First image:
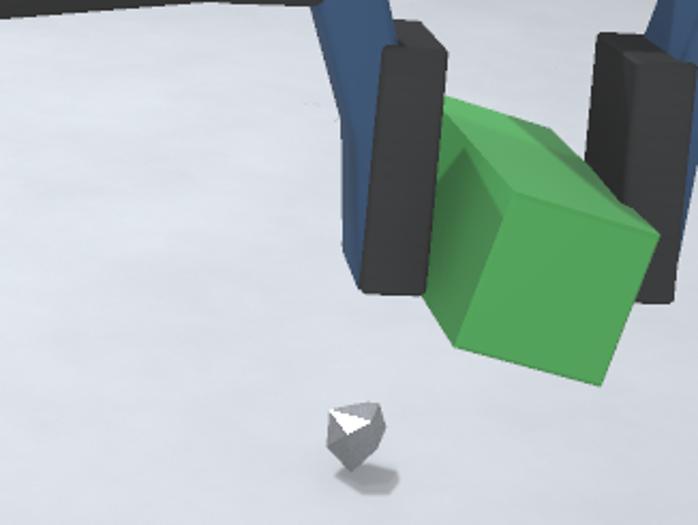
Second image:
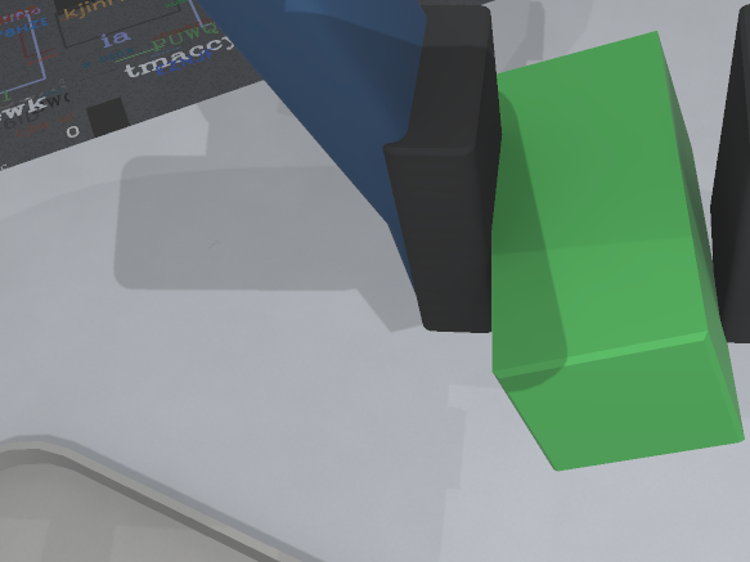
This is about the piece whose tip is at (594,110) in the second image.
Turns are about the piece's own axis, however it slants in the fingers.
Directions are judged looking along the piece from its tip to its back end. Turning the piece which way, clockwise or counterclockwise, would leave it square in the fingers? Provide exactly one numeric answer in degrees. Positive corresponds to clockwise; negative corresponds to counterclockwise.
-15

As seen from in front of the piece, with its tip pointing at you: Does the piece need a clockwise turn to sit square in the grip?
No

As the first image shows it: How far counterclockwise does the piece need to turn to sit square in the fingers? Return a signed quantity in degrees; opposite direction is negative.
15

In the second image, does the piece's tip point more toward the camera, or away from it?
Away
